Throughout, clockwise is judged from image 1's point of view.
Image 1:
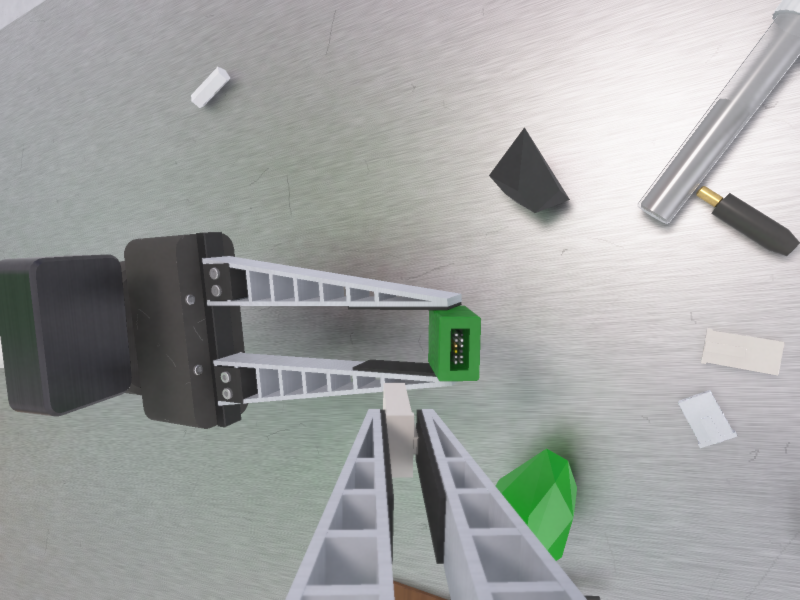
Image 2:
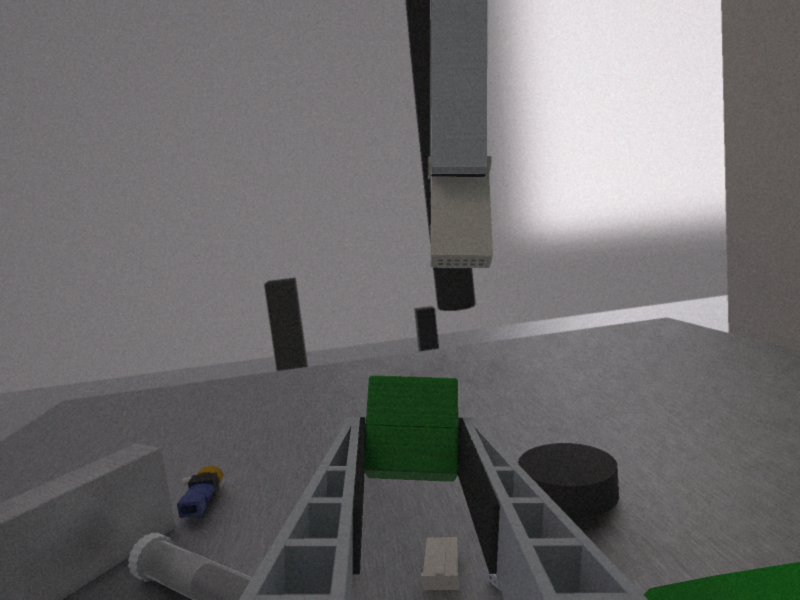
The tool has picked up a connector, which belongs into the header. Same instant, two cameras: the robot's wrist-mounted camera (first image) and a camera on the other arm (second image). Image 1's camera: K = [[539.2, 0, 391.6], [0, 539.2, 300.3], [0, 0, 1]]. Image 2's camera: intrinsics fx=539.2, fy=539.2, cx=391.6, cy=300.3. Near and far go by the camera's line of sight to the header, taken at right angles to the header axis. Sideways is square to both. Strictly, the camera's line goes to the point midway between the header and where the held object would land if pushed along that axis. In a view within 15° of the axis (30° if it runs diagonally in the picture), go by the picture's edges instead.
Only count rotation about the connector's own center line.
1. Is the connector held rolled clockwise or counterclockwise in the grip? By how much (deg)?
0°
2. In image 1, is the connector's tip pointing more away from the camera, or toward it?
Away
